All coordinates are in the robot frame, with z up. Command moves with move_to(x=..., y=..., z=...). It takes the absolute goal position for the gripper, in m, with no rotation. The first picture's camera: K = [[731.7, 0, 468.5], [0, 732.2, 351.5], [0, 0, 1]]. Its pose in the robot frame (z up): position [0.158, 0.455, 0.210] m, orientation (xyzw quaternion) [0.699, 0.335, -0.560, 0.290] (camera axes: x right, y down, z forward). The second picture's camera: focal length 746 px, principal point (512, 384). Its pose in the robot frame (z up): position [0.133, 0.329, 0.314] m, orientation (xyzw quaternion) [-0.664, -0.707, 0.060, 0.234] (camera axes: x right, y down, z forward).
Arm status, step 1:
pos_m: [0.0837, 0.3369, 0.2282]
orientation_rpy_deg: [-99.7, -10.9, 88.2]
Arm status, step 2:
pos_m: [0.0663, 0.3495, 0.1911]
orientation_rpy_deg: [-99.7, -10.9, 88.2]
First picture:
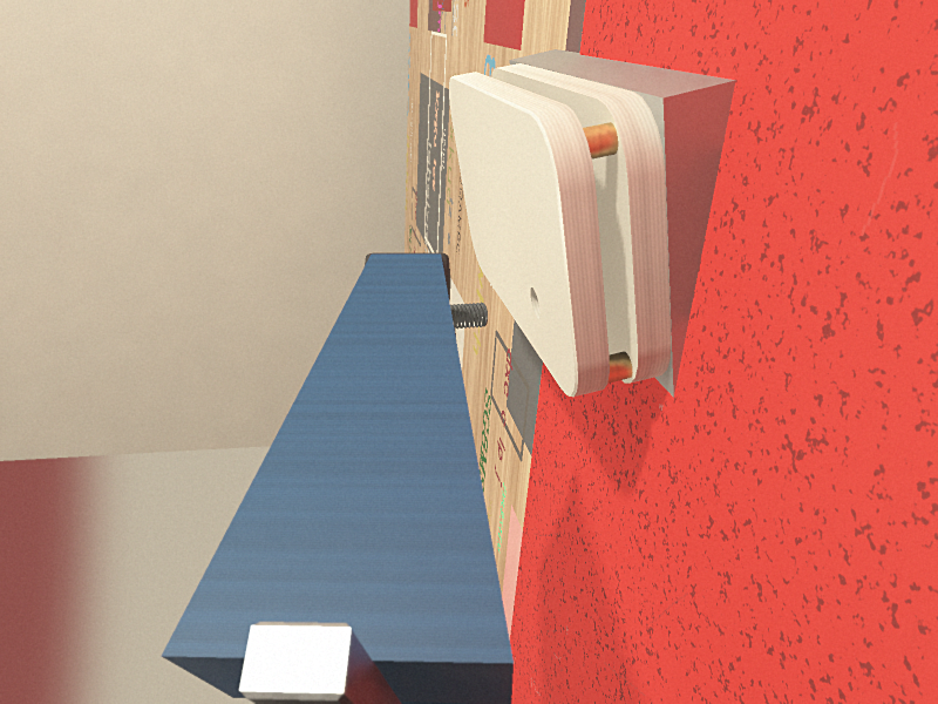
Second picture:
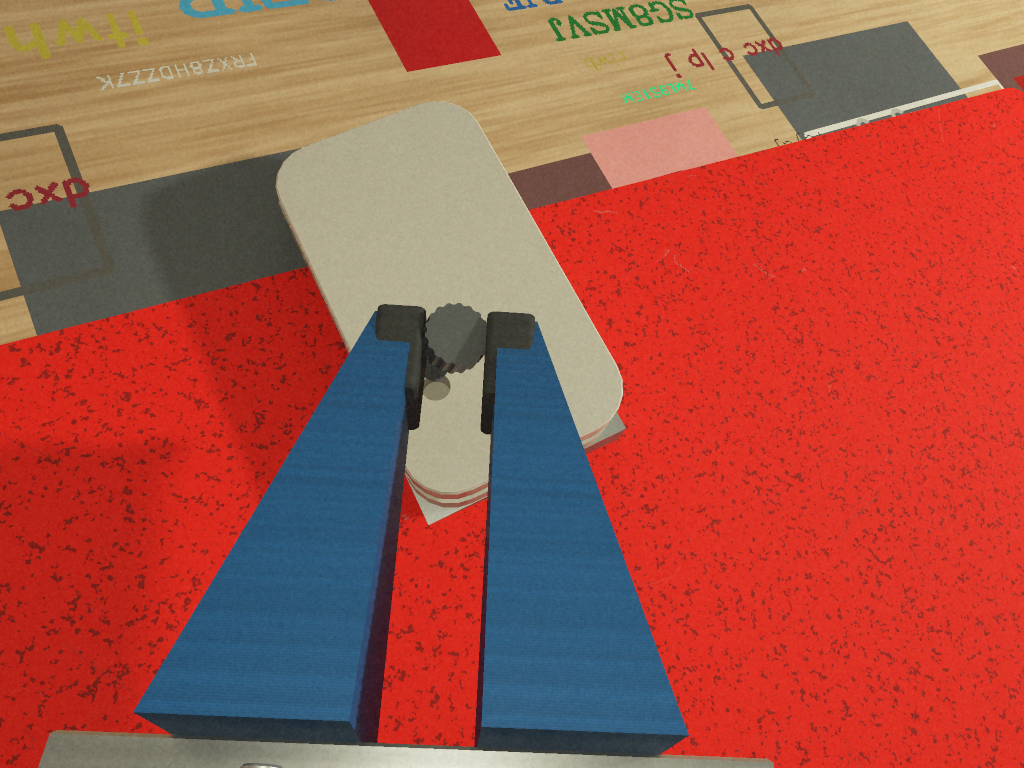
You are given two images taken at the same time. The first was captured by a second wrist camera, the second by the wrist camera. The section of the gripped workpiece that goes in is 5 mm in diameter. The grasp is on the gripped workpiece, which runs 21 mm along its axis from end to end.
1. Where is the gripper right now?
[0.0663, 0.3495, 0.1911]
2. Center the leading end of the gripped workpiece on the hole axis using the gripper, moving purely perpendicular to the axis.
move_to(x=0.0664, y=0.3496, z=0.1911)
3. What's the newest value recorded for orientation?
[-99.7, -10.9, 88.2]
